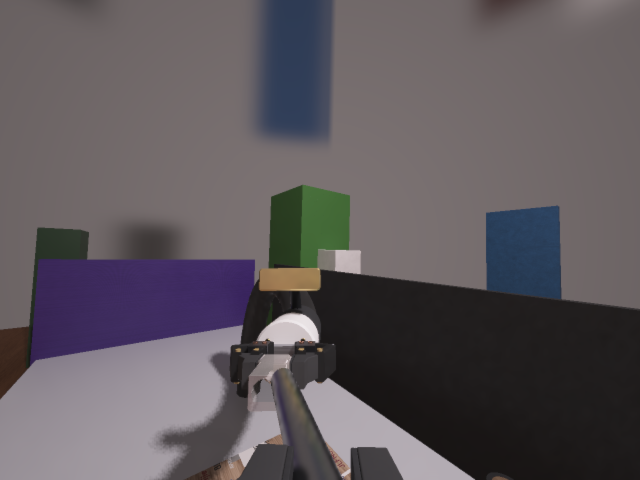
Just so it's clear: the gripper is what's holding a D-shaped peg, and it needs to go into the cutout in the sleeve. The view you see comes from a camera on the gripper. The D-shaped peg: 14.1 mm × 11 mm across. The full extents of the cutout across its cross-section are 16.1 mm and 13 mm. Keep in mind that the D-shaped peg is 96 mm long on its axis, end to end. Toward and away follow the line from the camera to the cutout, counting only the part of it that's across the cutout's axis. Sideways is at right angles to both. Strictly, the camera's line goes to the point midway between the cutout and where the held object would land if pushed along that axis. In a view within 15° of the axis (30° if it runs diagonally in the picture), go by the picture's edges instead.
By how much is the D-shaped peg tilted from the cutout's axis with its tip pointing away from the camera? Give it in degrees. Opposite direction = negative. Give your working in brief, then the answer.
Tip at x=282, y=379
50 mm back along its center line: x=297, y=424
If it were straight, that would be at x=260, y=429
The difference has a component of 19.7 px towards the camera
At about 2.69 px/mm, that's 19.7 / 2.69 = 7.3 mm
Its back end leans asin(7.3 / 50) = 8° that way, so its tip points away from the camera
So: 8
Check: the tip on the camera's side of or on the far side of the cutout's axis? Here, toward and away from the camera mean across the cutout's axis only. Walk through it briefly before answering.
Tip at x=282, y=379, cutout at x=264, y=393
Gap along the axis ≈ 2.0 mm
Pushed straight in, it lands at x=282, y=378
Its miss has a component of 21.9 px towards the camera
Scale that way ≈ 1.75 px/mm
Offset = 21.9 / 1.75 = 12.5 mm
So: Camera's side
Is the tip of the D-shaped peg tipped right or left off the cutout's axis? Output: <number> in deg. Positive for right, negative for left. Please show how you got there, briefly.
Tip at x=282, y=379
50 mm back along its center line: x=297, y=424
If it were straight, that would be at x=260, y=429
The difference has a component of 31.2 px right
At about 2.47 px/mm, that's 31.2 / 2.47 = 12.6 mm
Its back end leans asin(12.6 / 50) = 15° that way, so its tip points left
So: -15
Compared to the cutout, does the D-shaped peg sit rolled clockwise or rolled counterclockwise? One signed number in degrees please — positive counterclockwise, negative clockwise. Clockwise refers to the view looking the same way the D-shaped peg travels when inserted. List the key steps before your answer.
Across its tip, its midline runs from x=272, y=384 to x=292, y=375
Matched to the cutout, that would run from x=271, y=381 to x=292, y=378
So it's rolled about 18° counterclockwise
So: 18
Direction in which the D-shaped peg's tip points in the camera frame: [-0.27, 0.19, 0.94]
